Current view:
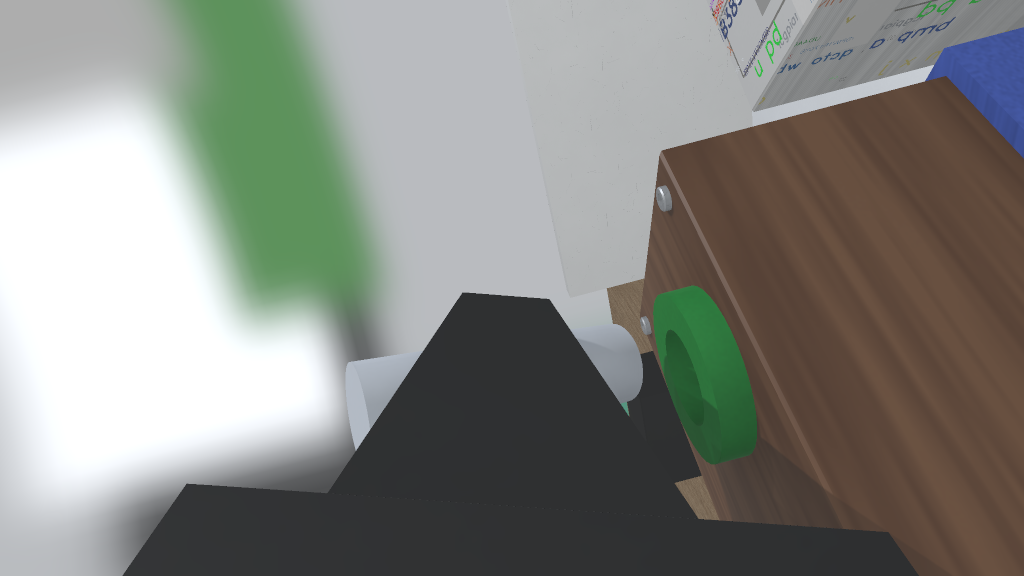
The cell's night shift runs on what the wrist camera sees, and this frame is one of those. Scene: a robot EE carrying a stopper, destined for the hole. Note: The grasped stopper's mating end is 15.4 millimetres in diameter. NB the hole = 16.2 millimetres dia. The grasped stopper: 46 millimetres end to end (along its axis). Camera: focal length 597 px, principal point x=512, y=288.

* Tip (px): x=618, y=362
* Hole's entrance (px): x=683, y=377
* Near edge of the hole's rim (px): x=696, y=375
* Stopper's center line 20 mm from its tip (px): x=516, y=384
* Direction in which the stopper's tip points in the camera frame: [0.90, -0.12, 0.43]
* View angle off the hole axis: 76°
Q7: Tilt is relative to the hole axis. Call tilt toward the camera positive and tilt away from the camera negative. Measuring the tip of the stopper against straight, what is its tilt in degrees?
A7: -26°
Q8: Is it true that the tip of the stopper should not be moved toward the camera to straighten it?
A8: No
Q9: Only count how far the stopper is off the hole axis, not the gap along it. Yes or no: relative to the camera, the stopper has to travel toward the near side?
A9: Yes
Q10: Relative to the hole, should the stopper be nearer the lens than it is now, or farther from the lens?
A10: Nearer
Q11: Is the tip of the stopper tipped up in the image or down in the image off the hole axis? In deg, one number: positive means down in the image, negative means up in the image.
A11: 2
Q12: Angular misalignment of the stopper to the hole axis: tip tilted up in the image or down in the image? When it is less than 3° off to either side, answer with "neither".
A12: neither
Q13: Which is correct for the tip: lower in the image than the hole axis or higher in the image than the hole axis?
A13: Higher
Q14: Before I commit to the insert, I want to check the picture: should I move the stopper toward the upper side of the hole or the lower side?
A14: Move it toward the lower side in the picture.
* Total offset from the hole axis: 8.3 mm
